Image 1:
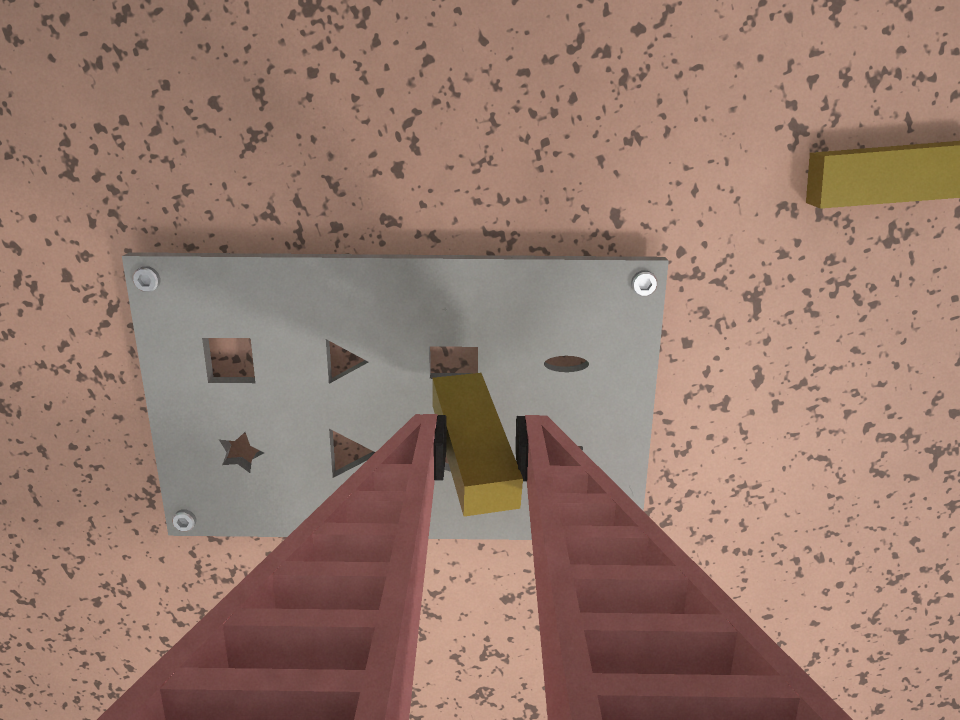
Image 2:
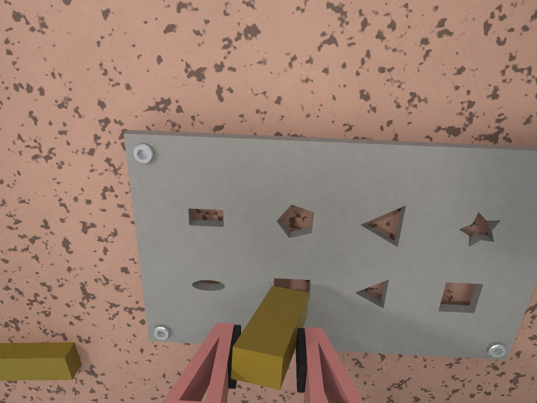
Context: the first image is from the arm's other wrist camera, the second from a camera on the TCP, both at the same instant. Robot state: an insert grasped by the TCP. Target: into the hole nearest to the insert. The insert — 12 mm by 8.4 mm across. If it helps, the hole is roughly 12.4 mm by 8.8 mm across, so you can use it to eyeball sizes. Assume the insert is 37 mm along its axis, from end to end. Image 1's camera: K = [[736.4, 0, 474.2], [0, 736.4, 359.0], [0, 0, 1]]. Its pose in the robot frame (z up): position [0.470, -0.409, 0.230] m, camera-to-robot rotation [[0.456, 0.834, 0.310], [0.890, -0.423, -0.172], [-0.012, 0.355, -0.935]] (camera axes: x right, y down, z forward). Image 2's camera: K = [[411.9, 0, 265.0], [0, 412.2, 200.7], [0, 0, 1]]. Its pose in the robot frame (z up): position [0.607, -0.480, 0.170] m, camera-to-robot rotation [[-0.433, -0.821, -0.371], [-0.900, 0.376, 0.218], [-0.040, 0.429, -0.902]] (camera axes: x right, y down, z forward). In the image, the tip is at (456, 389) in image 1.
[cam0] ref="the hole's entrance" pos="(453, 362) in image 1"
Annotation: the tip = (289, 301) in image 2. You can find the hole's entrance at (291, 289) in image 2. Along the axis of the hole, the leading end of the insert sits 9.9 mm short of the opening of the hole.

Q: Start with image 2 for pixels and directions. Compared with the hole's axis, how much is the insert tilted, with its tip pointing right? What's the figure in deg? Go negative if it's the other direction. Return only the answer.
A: 12

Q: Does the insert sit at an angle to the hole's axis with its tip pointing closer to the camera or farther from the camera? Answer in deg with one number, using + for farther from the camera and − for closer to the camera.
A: 15

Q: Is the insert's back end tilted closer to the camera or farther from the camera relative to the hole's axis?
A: Closer

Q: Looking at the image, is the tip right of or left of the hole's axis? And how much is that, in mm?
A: Left, 1 mm

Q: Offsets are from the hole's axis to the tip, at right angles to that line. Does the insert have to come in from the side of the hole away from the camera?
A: No

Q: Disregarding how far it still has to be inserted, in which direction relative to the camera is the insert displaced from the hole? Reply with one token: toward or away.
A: toward
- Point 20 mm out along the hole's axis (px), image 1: (450, 394)
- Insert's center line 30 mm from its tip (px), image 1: (484, 473)
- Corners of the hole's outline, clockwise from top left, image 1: (428, 346), (478, 346), (477, 379), (429, 378)
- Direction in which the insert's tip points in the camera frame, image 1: [-0.22, -0.56, 0.80]
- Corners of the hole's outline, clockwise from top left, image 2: (274, 278), (310, 280), (308, 300), (273, 299)
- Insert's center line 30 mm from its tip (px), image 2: (264, 351)
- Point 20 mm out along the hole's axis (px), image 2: (292, 331)
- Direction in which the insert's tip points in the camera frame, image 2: [0.26, -0.19, 0.95]
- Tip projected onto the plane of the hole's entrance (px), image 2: (288, 282)
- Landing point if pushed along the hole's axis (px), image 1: (458, 373)
